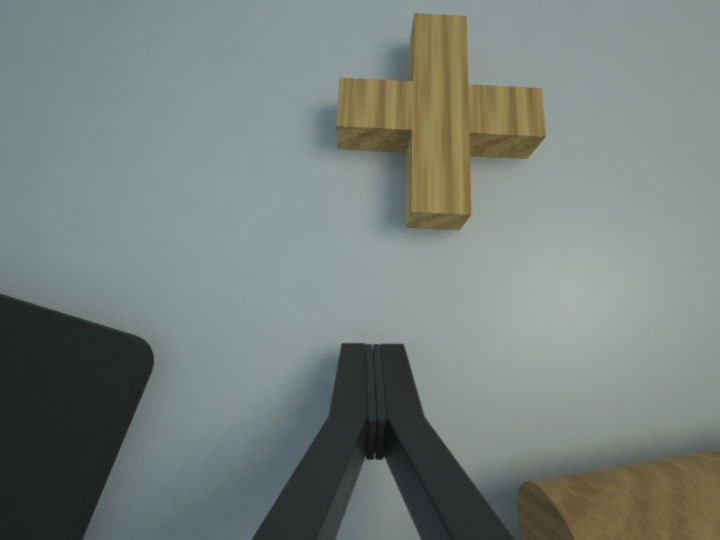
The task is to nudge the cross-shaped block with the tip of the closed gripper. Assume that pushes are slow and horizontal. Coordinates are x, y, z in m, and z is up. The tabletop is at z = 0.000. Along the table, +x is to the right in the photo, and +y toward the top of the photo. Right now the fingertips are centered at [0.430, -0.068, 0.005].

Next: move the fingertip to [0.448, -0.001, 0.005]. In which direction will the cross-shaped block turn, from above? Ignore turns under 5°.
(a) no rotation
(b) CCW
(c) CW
a
